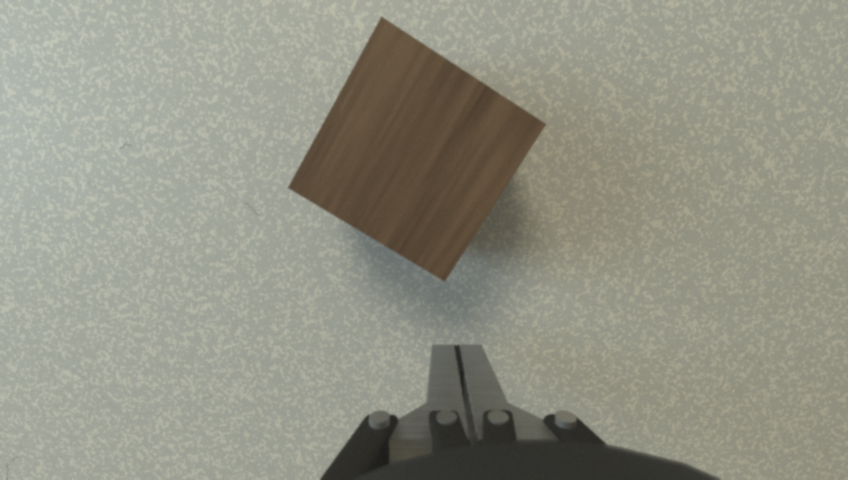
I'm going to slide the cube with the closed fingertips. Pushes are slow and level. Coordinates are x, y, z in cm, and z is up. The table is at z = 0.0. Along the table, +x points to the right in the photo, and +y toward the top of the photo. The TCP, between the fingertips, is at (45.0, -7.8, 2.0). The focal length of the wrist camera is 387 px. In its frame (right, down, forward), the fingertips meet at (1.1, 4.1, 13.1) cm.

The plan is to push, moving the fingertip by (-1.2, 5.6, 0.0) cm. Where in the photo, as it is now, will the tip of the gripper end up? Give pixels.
(421, 193)

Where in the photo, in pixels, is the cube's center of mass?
(417, 159)

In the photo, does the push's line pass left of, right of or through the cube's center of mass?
Through it

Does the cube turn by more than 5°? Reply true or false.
false
